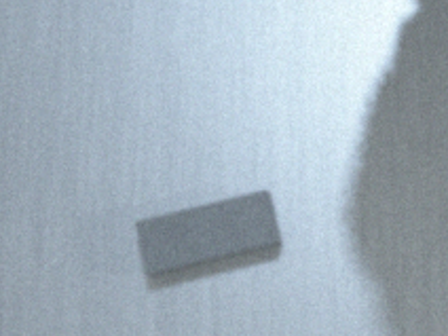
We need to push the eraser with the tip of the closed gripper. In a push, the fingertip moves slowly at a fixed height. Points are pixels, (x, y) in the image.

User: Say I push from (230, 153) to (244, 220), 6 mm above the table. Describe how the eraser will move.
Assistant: It slides, and turns clockwise by about 30° (seen from above).
